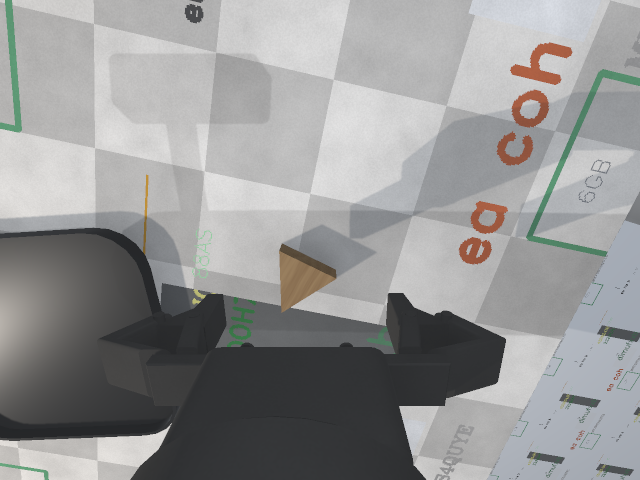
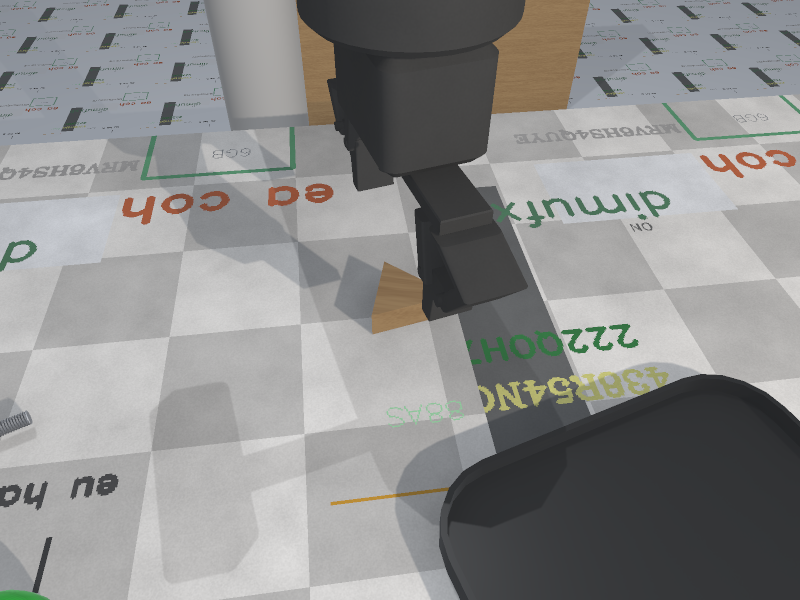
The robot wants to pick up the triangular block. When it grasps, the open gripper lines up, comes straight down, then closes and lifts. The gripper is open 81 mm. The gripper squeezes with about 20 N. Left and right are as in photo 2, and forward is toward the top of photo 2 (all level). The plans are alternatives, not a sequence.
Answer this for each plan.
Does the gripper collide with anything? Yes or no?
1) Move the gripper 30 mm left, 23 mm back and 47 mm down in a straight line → Yes
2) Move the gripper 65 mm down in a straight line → Yes
